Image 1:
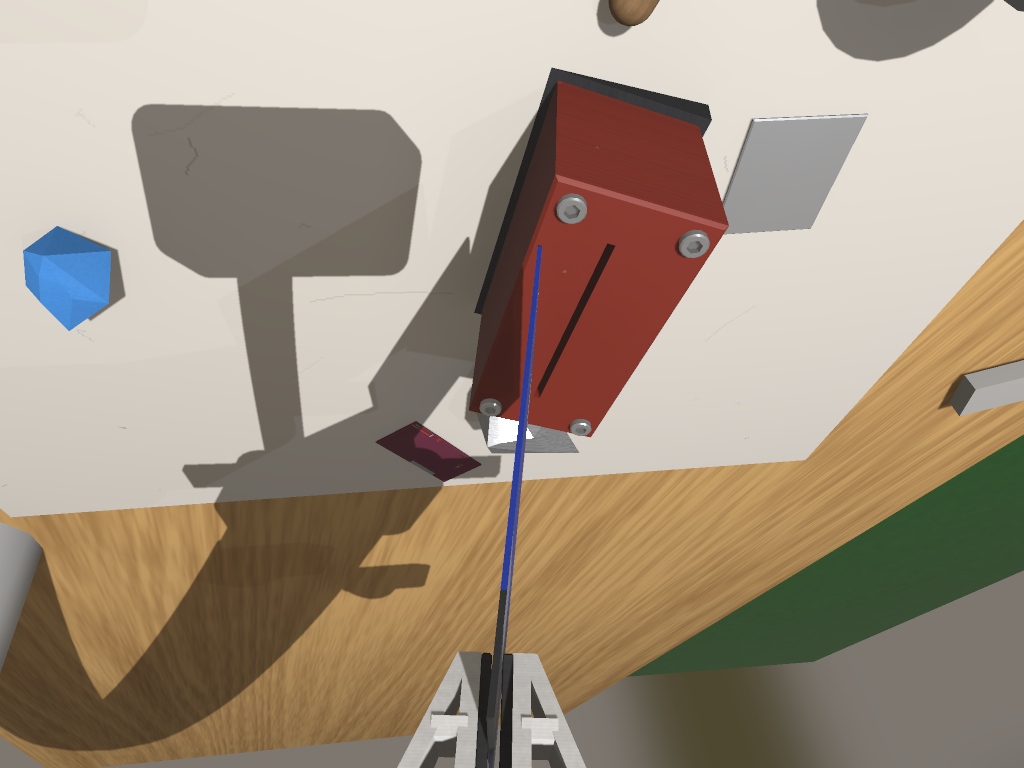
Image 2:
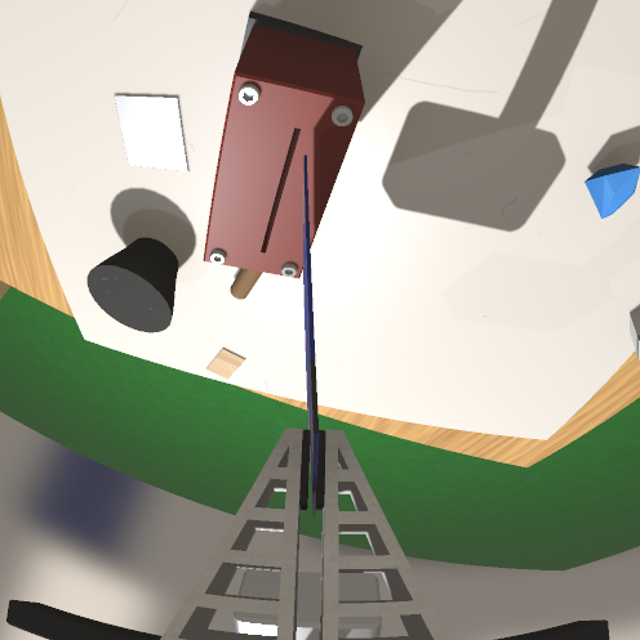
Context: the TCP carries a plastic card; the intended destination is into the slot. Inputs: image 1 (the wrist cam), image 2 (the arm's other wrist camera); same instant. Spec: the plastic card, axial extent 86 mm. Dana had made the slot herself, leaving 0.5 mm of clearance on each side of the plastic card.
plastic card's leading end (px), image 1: (533, 336)
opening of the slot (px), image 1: (568, 331)
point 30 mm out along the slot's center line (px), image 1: (569, 425)
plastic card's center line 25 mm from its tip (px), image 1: (524, 421)
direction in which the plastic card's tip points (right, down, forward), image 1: [0.09, -0.78, 0.62]
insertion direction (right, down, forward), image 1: [0.05, -0.75, 0.65]
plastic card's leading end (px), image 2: (304, 225)
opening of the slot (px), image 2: (278, 197)
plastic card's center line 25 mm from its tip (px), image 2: (306, 279)
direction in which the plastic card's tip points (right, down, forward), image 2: [-0.06, -0.66, 0.75]
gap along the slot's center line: 8.1 mm
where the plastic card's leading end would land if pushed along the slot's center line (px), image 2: (305, 209)
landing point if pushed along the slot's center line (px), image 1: (534, 313)
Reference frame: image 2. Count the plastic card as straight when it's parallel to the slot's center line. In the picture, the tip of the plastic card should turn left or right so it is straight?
right
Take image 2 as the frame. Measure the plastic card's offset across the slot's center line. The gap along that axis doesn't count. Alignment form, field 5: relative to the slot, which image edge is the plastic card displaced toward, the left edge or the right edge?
Right edge
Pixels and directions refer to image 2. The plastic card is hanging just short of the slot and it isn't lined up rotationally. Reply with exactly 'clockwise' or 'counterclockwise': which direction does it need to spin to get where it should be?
clockwise
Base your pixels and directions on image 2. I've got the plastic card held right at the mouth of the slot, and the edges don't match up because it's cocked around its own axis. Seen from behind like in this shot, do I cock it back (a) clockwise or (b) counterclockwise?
a
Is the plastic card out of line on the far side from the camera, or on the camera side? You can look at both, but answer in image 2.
On the far side from the camera, 4.7 mm.
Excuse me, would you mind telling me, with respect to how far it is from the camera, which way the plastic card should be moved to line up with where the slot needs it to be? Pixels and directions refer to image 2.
Nearer the camera
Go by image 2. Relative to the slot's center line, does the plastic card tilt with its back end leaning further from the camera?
no
